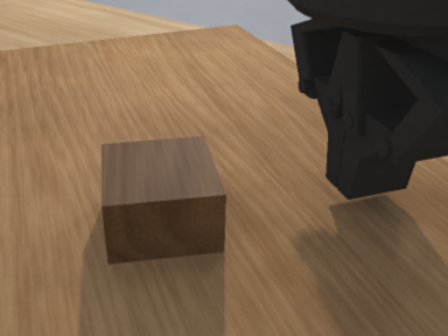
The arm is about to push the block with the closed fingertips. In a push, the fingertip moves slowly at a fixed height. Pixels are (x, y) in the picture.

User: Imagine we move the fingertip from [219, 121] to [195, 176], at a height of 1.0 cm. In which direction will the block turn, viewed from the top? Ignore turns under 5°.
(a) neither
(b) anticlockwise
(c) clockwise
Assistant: c
